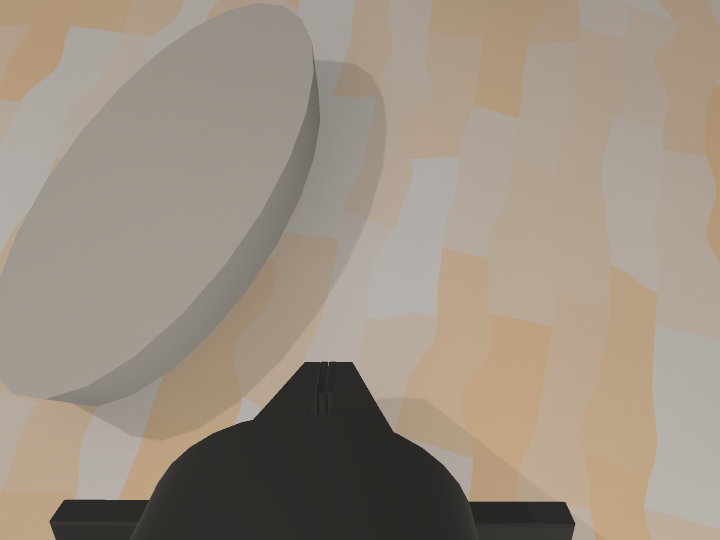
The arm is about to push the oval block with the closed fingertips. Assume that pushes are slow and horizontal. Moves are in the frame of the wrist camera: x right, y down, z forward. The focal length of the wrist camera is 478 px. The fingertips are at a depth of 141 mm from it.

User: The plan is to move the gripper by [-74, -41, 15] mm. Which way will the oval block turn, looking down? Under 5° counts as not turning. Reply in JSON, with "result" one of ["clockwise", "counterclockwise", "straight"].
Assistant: {"result": "clockwise"}

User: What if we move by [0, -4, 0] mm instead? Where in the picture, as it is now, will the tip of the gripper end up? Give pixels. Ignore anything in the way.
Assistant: [329, 369]
